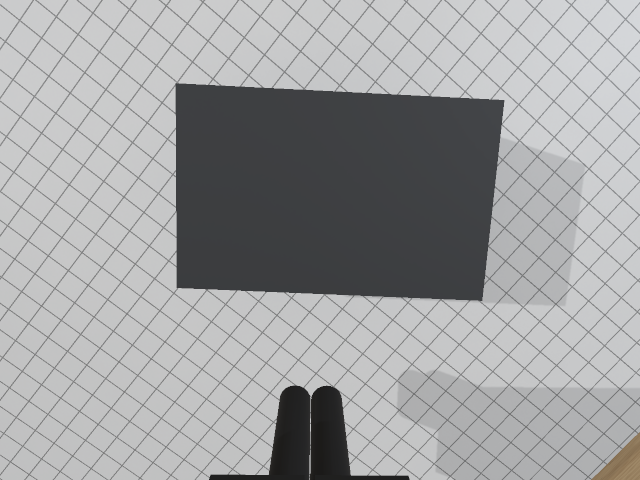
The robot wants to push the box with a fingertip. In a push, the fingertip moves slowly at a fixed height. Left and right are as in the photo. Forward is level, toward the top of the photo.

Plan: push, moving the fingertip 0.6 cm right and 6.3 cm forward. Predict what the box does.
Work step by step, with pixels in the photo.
The push goes from (310, 415) to (331, 207).
In the photo, it goes mostly up.
The center of mass is at (331, 190). Projected to the push's height, it's at (334, 194).
The push's line passes through the center of mass.
Pushing up, through the center of mass, slides it with almost no turn.
Answer: It slides along with almost no turn.

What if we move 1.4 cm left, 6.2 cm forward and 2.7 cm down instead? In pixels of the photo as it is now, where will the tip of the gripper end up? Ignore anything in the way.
(268, 201)

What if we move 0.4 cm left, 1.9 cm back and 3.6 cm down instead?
(300, 410)
